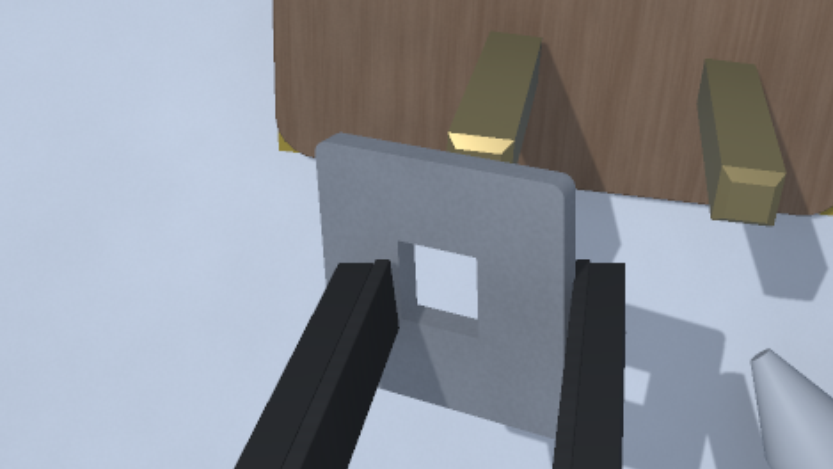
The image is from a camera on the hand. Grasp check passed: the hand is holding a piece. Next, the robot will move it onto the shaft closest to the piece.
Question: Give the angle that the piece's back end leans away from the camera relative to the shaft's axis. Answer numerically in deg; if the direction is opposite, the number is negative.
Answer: -1
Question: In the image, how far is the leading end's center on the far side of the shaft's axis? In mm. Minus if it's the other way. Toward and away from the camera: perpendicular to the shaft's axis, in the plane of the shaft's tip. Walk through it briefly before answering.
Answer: Leading end at (452, 275), shaft at (477, 170)
Gap along the axis ≈ 27.8 mm
Pushed straight on, it lands at (484, 174)
Its miss has a component of 2.1 px farther from the camera
Scale that way ≈ 4.6 px/mm
Offset = 2.1 / 4.6 = 0.5 mm
Answer: 0.5
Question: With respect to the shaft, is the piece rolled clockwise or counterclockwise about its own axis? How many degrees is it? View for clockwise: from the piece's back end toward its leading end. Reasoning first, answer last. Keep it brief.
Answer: Across its leading end, its midline runs from (341, 249) to (576, 303)
Matched to the shaft, that would run from (341, 233) to (574, 320)
So it's rolled about 8° counterclockwise
Answer: counterclockwise, 8°
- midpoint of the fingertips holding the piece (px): (486, 292)
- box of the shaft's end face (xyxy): [453, 148, 501, 192]
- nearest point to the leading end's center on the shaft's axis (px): (444, 270)
